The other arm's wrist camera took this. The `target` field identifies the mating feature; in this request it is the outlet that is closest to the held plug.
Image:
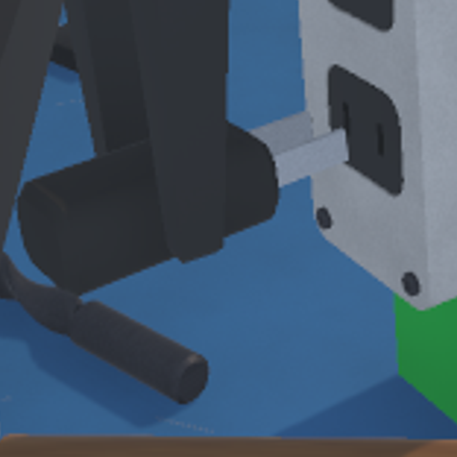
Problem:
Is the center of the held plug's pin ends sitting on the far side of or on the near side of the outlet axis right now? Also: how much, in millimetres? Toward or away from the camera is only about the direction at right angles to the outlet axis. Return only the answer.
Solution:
3.8 mm to the near side
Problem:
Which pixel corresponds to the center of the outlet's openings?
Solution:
[363, 129]
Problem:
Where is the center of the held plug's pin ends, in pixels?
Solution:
[328, 134]
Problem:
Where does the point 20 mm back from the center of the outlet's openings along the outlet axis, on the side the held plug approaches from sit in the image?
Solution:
[277, 157]
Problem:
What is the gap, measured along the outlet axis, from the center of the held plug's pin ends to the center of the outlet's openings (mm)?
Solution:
9.7
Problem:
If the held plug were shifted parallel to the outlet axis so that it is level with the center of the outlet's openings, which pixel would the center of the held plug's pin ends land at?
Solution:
[369, 120]
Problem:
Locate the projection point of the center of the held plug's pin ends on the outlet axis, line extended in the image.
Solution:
[322, 142]
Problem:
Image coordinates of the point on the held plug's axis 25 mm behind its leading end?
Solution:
[216, 175]
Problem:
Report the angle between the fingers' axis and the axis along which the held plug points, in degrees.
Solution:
92.8
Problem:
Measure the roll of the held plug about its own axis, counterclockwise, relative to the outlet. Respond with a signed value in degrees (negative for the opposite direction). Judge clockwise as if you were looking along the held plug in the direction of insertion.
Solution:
+3.2
